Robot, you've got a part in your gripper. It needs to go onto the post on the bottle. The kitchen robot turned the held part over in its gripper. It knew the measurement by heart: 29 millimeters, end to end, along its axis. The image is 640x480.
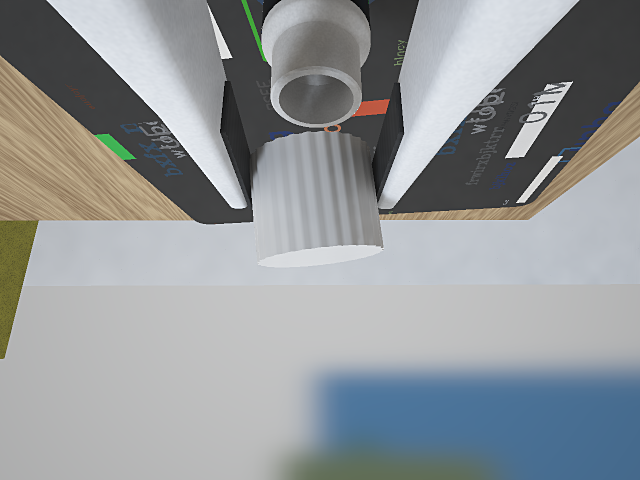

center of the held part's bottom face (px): (309, 158)
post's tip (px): (316, 101)
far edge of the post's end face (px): (315, 127)
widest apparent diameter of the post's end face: 88 px
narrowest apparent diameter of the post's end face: 58 px
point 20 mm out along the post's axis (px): (316, 154)
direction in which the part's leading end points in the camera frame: [-0.11, -0.98, 0.18]
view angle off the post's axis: 51°
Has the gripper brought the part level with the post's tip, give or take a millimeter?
no
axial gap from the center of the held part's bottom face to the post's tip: 26.8 mm
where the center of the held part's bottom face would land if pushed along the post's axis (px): (309, 82)
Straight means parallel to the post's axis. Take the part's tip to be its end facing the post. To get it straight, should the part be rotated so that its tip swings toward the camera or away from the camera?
Away from the camera
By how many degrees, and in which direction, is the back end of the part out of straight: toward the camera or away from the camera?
9°, away from the camera
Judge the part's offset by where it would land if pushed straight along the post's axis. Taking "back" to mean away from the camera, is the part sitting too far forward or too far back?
too far forward
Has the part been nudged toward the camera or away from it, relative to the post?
Toward it
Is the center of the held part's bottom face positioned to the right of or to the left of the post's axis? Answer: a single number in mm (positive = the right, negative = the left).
-2.1
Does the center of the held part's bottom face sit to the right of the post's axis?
no
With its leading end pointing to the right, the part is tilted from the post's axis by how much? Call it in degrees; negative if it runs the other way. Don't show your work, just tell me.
-6
